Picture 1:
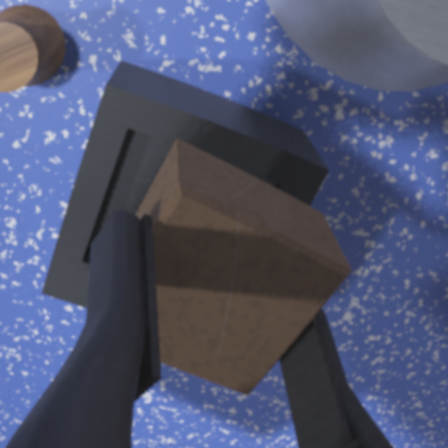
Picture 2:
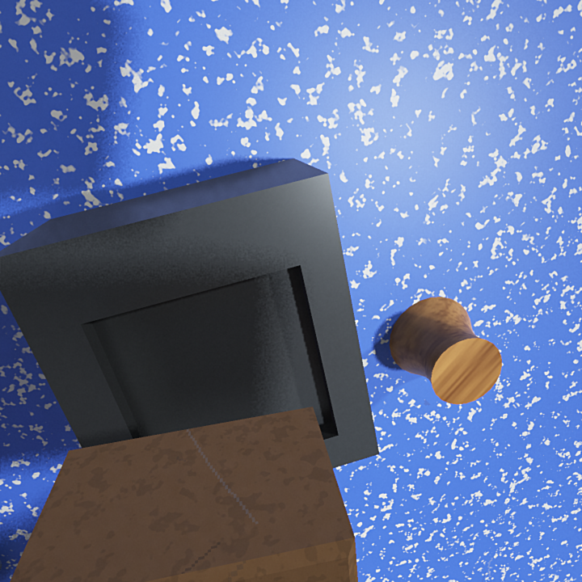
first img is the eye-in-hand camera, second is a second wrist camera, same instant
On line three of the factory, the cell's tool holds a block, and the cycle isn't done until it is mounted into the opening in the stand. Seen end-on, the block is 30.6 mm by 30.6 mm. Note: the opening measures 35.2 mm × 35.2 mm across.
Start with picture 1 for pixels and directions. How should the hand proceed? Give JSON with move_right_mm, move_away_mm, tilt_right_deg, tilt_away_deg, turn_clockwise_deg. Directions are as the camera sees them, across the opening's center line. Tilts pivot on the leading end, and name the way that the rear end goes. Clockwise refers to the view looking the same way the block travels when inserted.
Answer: {"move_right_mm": -7.0, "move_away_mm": 5.8, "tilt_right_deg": -1, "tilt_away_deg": 0, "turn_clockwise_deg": -6}

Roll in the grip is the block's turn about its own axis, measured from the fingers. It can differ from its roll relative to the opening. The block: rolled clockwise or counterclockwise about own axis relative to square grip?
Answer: Counterclockwise
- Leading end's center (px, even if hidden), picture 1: x=211, y=240
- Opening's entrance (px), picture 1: x=177, y=224
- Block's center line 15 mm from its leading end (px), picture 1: x=217, y=284
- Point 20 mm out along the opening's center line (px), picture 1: x=175, y=272
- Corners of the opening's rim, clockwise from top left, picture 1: x=127, y=127, x=281, y=185, x=217, y=306, x=81, y=261
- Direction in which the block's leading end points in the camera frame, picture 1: [0.07, -0.56, 0.83]
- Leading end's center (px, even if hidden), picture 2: x=214, y=510
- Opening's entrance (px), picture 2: x=223, y=385
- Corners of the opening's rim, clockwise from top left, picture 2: x=80, y=324, x=300, y=265, x=338, y=435, x=156, y=490
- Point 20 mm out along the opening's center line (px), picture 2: x=228, y=469
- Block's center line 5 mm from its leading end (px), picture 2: x=214, y=541
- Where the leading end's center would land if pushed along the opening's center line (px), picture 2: x=213, y=429
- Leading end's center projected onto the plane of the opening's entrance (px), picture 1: x=208, y=200

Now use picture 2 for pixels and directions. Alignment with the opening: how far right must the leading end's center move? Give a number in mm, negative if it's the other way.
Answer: 2.1

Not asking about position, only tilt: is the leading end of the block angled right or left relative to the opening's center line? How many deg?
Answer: Right, 1°

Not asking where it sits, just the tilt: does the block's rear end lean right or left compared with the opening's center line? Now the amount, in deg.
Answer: Left, 1°
